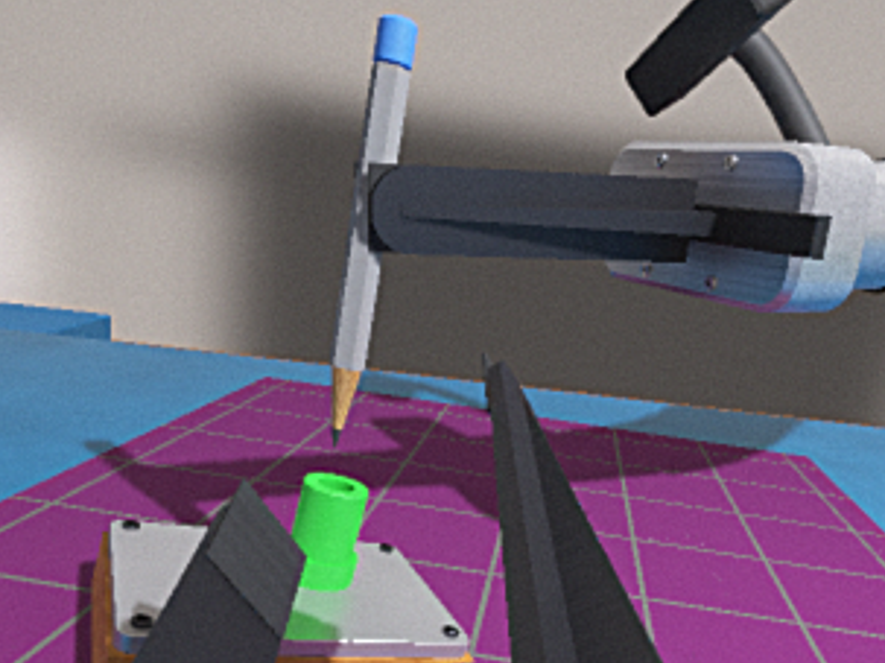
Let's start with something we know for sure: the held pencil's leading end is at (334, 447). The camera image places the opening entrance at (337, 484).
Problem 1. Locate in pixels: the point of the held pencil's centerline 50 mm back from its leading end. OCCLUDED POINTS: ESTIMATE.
(359, 277)

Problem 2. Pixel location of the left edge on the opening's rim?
(318, 480)

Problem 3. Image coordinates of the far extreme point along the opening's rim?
(338, 479)

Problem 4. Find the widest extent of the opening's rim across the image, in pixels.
38 px

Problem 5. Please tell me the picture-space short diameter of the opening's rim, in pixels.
11 px

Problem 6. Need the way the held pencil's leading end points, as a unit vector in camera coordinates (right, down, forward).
[-0.19, 0.95, 0.24]

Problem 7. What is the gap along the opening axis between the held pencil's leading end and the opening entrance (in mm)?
11.7 mm

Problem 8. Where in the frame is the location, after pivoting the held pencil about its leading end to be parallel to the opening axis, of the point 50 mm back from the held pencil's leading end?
(375, 281)

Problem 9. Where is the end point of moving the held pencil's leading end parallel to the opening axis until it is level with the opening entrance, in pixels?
(325, 483)

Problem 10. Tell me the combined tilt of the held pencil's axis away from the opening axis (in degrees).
5°
